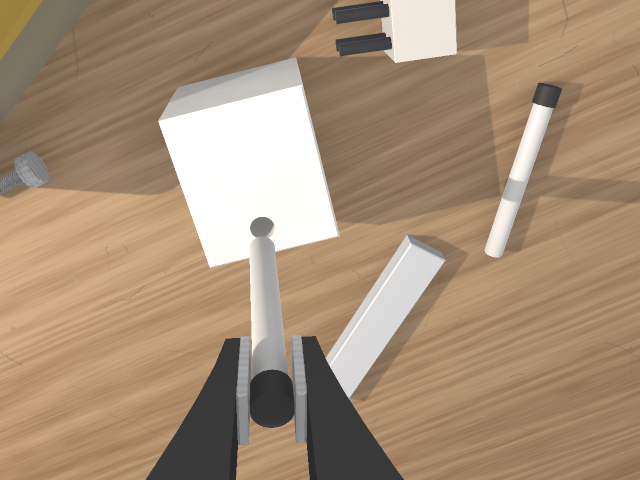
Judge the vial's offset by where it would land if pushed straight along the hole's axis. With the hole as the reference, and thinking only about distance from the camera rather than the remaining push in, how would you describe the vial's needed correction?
Further from the camera

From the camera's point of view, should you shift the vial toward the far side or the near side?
The far side

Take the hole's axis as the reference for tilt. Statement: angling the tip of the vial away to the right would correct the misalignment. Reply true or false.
true

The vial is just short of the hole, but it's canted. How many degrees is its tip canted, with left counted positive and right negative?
+2°
